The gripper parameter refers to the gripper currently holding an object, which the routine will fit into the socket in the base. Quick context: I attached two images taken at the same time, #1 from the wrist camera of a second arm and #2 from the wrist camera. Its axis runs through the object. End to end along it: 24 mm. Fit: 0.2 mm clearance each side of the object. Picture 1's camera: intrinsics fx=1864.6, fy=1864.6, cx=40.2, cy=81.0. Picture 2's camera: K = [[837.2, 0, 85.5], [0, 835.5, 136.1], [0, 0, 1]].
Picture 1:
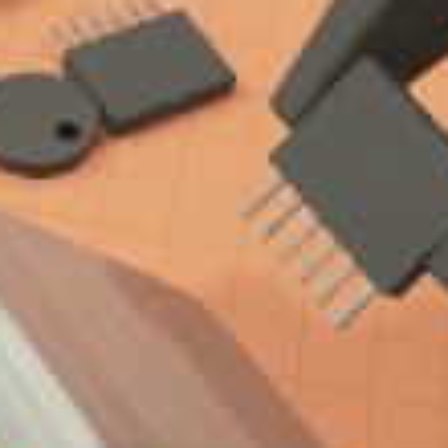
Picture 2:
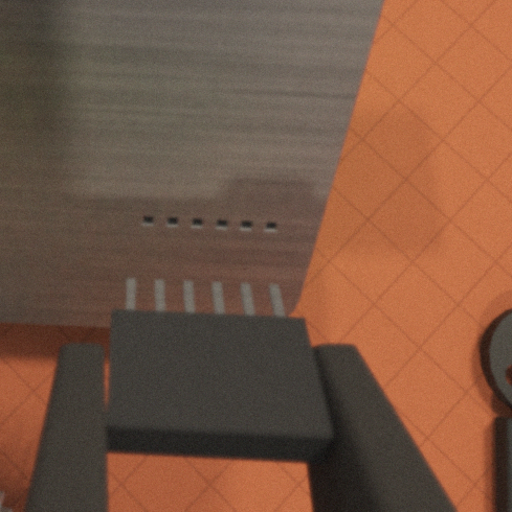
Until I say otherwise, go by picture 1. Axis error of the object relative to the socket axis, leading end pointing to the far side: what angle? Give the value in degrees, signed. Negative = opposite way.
6
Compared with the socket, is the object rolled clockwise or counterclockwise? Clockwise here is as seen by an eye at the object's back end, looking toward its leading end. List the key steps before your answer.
Across its leading end, its midline runs from (241, 213) to (336, 331)
Matched to the socket, that would run from (243, 214) to (335, 330)
So it's rolled about 2° counterclockwise
So: counterclockwise
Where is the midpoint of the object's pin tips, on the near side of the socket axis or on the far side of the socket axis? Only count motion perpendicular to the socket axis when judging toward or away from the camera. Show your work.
Picture 1: leading end at (287, 271), socket at (193, 352)
Picture 2: leading end at (202, 284), socket at (209, 223)
Let g be the gap along the axis, d the offset away from picture 1's camera, and s the offset downward in picture 1
s ≈ 0.9 mm
In picture 1 it looks 14.4 mm out along the axis: 0.98 g + 0.22 d = 14.4
In picture 2 it looks 7.3 mm out along the axis: 0.68 g + 0.71 d + 0.15 s = 7.3
Solving: g = 15.8 mm, d = -5.1 mm
So: near side
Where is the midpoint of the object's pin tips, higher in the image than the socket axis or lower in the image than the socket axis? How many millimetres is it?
0.9 mm lower
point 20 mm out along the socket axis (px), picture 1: (312, 236)
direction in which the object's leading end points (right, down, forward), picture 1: [-0.64, 0.71, 0.28]
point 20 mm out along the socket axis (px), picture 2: (224, 334)
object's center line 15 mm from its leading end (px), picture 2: (210, 376)
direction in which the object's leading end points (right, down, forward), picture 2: [0.06, -0.51, 0.86]
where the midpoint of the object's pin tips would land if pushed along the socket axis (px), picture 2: (192, 200)
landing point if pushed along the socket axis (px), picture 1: (191, 364)
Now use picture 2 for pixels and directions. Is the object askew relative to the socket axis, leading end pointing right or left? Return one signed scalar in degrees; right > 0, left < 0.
1
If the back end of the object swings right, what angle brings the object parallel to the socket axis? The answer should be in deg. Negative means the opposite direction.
1
